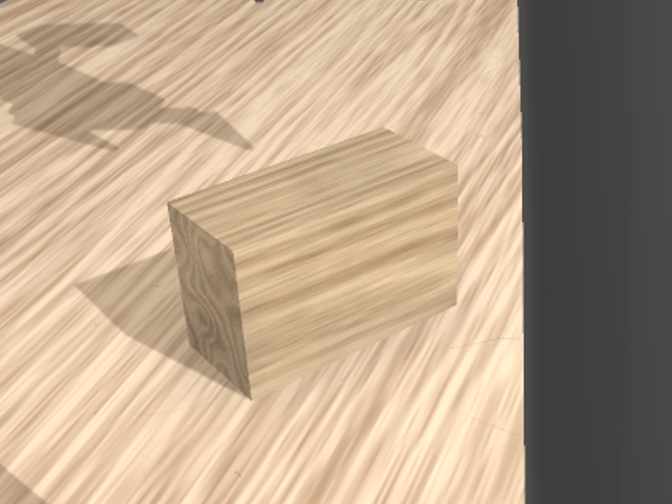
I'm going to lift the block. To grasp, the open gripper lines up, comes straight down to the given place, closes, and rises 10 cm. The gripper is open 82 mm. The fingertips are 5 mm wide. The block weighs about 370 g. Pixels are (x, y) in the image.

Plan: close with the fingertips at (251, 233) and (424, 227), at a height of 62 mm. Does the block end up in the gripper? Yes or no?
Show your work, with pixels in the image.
Way in: a finger hits the block at (247, 196).
Answer: No
